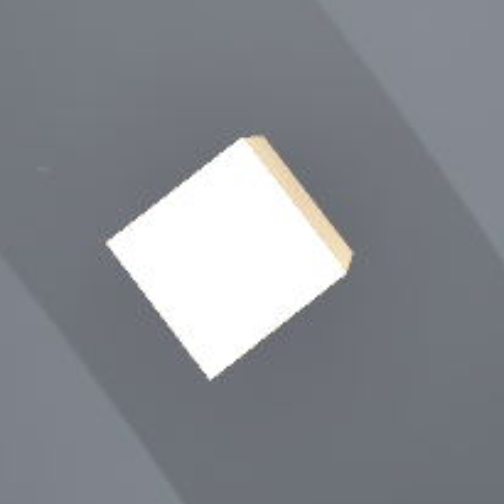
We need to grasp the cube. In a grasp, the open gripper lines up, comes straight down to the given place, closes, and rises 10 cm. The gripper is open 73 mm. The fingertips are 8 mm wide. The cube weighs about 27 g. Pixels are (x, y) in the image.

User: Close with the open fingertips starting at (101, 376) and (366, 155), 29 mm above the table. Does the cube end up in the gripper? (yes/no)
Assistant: yes
